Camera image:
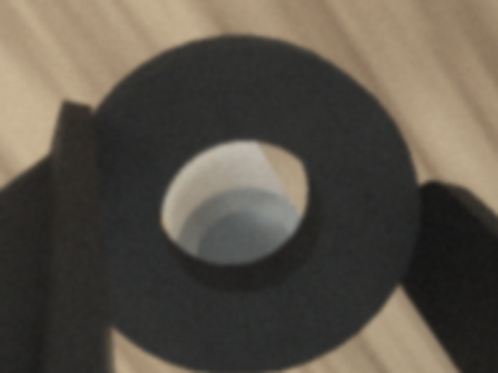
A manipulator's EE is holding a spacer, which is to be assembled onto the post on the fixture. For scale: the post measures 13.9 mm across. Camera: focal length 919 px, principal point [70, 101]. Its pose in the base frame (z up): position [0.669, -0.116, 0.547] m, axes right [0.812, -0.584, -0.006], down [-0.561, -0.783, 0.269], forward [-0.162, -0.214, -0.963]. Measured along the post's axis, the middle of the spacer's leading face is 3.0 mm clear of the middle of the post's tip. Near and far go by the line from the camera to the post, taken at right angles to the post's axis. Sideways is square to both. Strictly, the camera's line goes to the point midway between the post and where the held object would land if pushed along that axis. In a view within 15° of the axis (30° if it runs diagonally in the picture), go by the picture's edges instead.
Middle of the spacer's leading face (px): [231, 194]
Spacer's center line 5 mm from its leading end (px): [240, 213]
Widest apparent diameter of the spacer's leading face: 329 px
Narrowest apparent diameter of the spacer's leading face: 306 px
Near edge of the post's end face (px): [227, 215]
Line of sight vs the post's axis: 27°
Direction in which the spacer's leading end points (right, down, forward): [0.02, -0.24, 0.97]
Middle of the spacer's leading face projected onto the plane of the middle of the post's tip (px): [226, 183]
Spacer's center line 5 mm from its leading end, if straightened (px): [240, 214]
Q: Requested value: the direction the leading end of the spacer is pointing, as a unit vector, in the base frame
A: [-0.01, -0.03, -1.00]
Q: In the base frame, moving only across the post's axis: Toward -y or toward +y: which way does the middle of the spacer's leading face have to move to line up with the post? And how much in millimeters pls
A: 8 mm -y
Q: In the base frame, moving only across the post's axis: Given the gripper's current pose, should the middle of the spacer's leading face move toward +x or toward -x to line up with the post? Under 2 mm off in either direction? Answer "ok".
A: -x
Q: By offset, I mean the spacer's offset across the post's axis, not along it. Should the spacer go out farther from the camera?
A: Yes
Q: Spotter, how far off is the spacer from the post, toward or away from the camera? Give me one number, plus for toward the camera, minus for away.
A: +8 mm
